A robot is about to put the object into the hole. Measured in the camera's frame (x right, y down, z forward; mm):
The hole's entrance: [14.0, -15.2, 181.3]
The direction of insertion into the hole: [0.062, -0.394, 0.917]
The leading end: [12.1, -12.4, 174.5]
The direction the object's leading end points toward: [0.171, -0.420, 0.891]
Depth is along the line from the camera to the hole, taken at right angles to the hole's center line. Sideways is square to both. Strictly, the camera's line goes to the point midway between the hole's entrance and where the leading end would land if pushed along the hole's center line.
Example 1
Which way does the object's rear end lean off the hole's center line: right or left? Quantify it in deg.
6 degrees left
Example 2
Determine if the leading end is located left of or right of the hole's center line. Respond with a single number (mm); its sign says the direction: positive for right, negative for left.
-1.4
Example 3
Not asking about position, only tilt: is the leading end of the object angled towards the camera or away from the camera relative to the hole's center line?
Towards
